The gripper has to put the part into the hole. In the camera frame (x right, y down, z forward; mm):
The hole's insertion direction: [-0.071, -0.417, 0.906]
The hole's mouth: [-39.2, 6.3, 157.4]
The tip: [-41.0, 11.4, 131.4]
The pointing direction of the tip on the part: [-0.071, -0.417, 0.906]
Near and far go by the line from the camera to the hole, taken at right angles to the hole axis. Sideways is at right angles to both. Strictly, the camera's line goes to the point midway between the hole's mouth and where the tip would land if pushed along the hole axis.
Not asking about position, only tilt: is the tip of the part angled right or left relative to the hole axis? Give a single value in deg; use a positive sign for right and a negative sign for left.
0
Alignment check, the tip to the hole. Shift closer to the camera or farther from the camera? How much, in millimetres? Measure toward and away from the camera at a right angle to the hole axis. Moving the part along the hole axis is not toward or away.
farther, 4.2 mm
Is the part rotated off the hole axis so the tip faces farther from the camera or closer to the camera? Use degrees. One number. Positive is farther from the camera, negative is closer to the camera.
0
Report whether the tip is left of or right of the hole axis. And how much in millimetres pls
left, 5.8 mm
